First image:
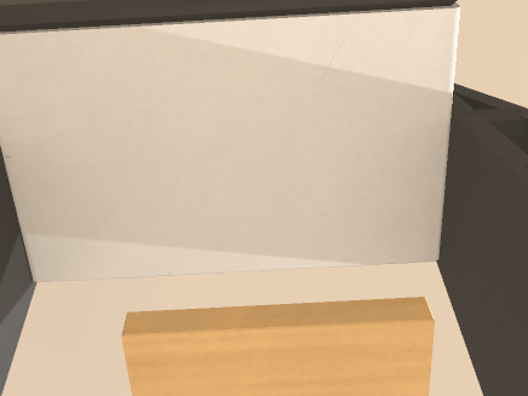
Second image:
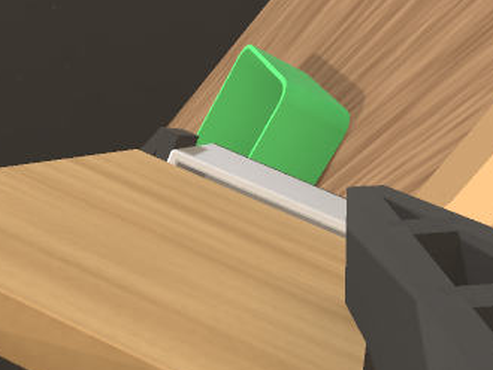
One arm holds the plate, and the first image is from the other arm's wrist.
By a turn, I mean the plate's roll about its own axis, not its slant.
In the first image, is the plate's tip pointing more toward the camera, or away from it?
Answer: Toward

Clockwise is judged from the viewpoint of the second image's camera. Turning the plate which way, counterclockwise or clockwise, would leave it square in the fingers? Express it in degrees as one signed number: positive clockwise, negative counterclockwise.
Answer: -26

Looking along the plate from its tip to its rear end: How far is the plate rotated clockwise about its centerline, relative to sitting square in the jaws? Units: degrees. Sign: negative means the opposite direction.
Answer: -26

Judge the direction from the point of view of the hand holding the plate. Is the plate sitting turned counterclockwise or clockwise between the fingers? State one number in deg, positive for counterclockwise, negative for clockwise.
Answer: -26

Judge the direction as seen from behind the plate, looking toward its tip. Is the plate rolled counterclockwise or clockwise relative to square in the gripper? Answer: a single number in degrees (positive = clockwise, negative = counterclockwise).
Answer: 26
